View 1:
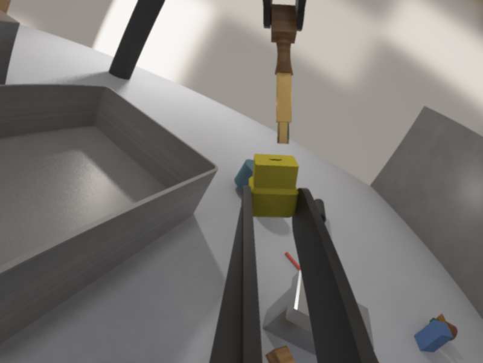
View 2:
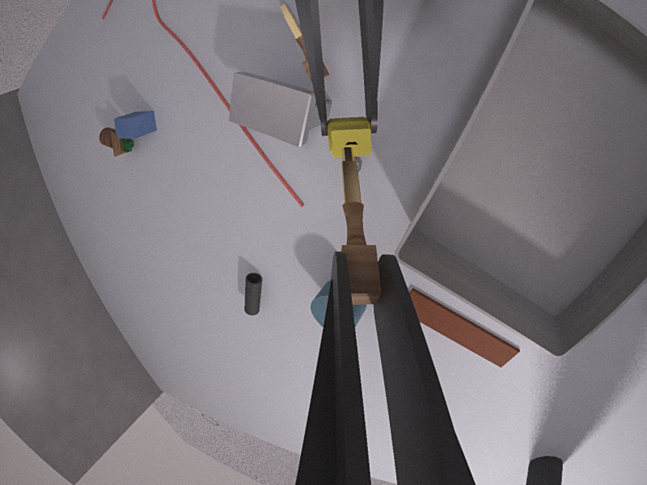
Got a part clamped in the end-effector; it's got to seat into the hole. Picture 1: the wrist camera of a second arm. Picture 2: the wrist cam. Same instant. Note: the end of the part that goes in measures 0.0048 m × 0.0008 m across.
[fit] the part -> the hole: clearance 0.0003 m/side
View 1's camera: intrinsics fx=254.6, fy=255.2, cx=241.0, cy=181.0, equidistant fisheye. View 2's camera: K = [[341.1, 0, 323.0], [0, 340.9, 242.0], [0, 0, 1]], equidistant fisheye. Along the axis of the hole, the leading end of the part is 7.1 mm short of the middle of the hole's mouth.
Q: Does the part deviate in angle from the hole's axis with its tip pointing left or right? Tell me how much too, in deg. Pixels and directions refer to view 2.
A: left, 1°

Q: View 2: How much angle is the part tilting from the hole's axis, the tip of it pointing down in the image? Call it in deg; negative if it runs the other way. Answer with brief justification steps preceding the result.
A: Tip at x=347, y=147
50 mm back along its center line: x=357, y=252
If it were straight, that would be at x=359, y=193
The difference has a component of 68.1 px down in the image
At about 2.89 px/mm, that's 68.1 / 2.89 = 23.6 mm
Its tail end leans asin(23.6 / 50) = 28° that way, so its tip points up in the image
Final answer: -28

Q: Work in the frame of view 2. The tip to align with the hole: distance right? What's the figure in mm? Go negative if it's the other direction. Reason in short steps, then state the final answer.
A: Tip at x=347, y=147, hole at x=351, y=143
Gap along the axis ≈ 7.1 mm
Pushed straight in, it lands at x=346, y=143
Its miss has a component of 5.2 px left
Scale that way ≈ 2.29 px/mm
Offset = 5.2 / 2.29 = 2.3 mm
Final answer: 2.3
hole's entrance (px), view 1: x=275, y=159
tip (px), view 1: x=283, y=143
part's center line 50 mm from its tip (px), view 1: x=283, y=37
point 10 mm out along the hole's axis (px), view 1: x=278, y=136
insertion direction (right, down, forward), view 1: [-0.05, 0.90, 0.44]
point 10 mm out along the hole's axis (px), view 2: x=353, y=149
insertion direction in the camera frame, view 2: [0.00, -0.51, 0.86]
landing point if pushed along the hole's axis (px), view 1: x=281, y=160

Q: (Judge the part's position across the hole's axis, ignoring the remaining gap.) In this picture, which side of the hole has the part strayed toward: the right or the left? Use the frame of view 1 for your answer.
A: It has strayed toward the right.

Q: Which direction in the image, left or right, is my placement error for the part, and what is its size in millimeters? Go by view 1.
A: Right, 2.2 mm

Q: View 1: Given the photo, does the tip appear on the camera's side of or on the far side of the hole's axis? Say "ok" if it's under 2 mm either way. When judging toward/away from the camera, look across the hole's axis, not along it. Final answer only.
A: ok
